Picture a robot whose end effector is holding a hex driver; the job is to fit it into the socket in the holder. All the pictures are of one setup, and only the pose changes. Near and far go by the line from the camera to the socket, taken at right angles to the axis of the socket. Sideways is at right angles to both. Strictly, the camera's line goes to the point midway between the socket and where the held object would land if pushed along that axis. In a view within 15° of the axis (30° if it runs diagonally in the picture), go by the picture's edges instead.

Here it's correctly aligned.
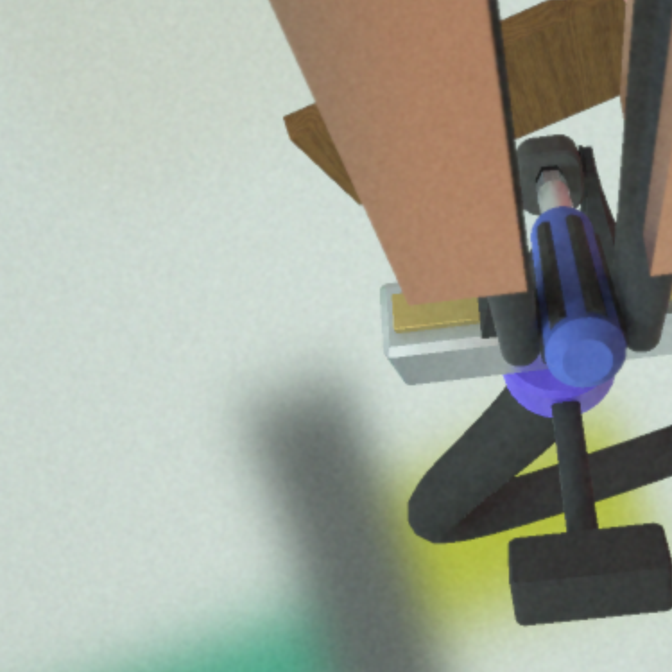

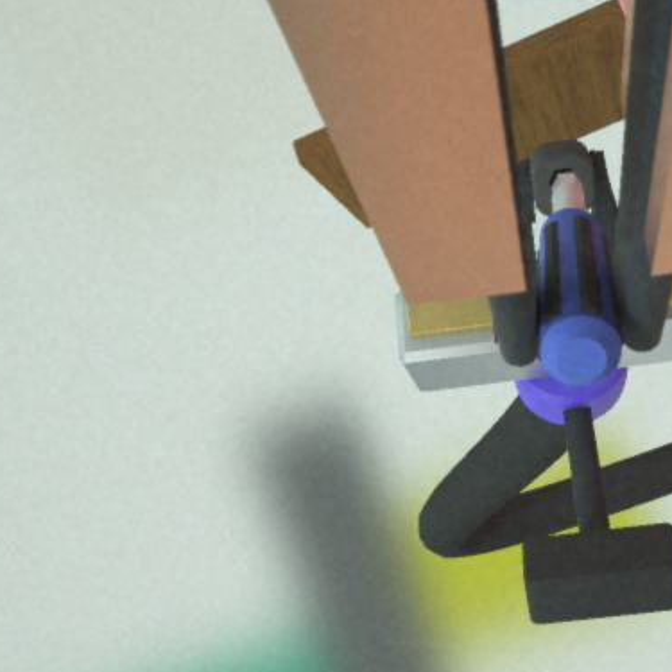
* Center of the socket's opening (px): (563, 181)
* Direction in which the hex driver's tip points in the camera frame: [0.04, -0.51, 0.86]

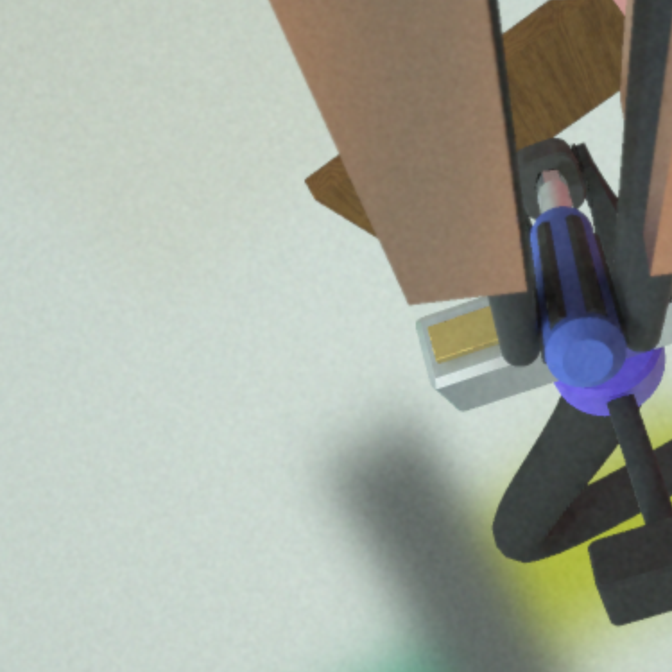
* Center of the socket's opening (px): (549, 183)
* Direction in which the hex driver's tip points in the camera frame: [-0.02, -0.52, 0.85]

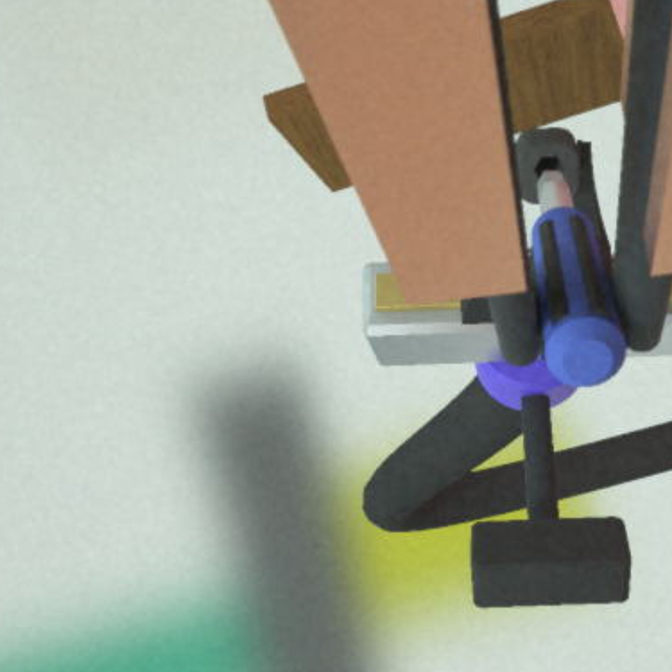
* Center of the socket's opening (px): (549, 169)
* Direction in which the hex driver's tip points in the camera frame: [-0.02, -0.52, 0.85]

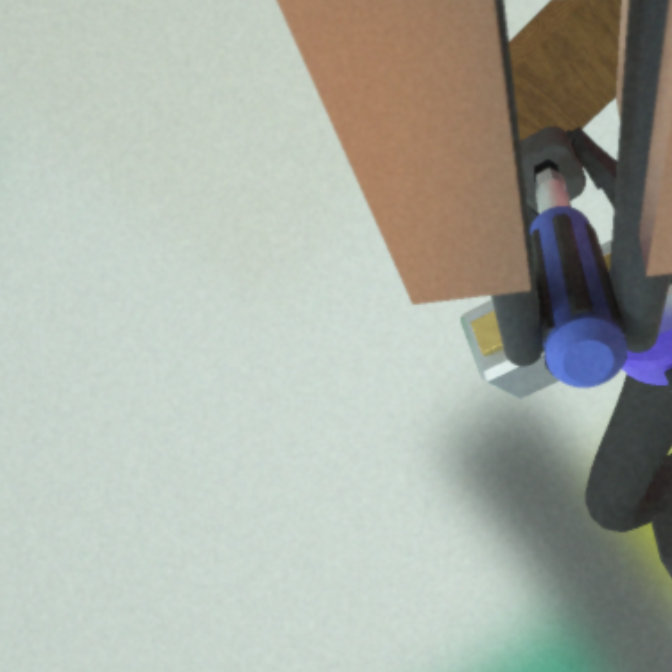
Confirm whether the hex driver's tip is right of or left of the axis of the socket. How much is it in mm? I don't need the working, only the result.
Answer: 0 mm
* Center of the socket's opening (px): (547, 174)
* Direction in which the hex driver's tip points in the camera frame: [-0.03, -0.52, 0.85]

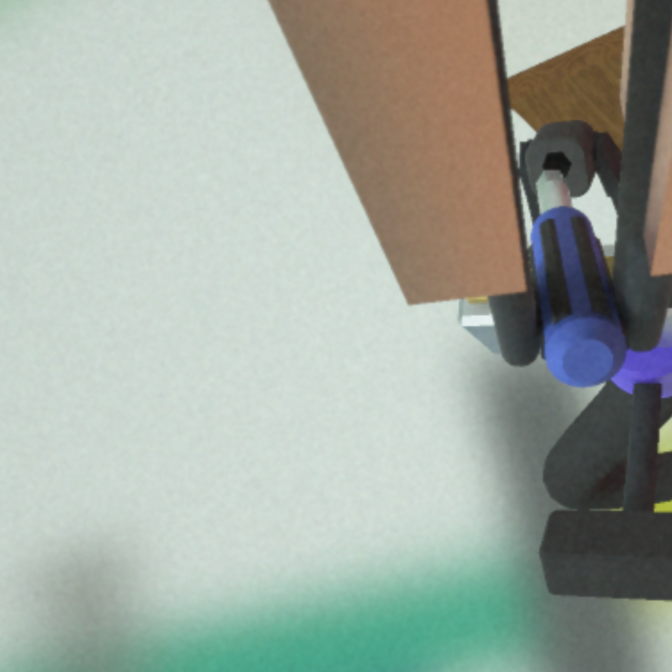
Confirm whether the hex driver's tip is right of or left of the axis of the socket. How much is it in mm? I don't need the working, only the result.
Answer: 1 mm right
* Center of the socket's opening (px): (556, 165)
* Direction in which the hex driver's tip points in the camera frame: [-0.02, -0.52, 0.85]
